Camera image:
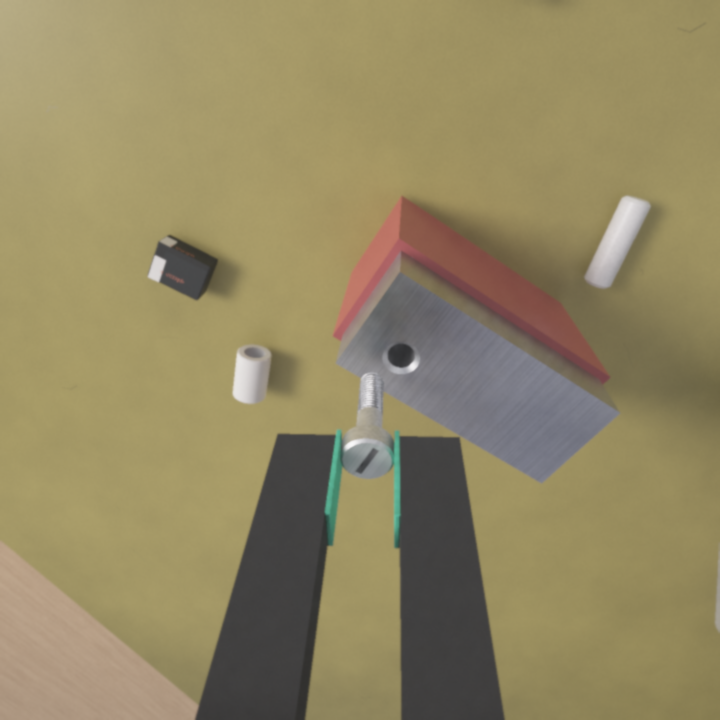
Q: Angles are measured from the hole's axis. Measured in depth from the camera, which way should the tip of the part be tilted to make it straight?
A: Away from the camera

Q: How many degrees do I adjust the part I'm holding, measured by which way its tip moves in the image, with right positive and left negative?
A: 2°

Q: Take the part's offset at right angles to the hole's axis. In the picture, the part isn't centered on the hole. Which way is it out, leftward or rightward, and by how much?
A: Leftward, 7 mm

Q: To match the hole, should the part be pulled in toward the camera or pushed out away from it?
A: Pulled in

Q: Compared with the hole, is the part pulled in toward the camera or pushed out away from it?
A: Pushed out
